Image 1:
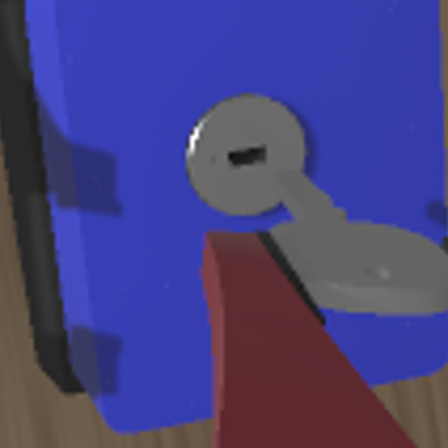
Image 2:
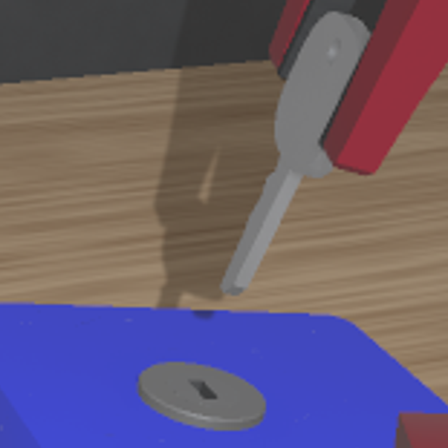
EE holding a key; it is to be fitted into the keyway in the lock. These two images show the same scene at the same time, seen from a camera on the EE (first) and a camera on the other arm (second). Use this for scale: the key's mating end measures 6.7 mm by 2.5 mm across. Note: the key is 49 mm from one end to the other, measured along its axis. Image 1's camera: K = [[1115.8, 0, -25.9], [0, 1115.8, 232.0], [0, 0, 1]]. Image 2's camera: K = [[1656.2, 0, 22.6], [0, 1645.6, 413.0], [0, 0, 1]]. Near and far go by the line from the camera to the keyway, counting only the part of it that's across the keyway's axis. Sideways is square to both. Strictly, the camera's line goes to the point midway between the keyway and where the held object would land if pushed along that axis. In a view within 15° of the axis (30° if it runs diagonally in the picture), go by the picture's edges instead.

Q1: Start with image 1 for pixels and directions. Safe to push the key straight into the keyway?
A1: Not yet. Swing the key's tail end 10.8 degrees toward the top of the picture and 4.6 degrees to the far side, pivoting on its tip. Twist it 9.9 degrees counterclockwise, as seen from its tail end. Then slide it straight in.
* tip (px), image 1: (289, 175)
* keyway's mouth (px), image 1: (248, 156)
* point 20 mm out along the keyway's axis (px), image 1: (293, 177)
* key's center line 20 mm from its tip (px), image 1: (323, 218)
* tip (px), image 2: (228, 291)
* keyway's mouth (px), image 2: (203, 389)
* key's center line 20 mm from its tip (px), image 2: (278, 189)
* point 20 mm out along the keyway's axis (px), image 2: (230, 283)
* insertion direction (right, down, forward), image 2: [-0.18, 0.88, 0.43]
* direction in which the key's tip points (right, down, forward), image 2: [-0.34, 0.79, 0.52]
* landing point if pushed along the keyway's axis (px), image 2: (203, 389)
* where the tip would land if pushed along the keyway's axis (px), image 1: (247, 156)
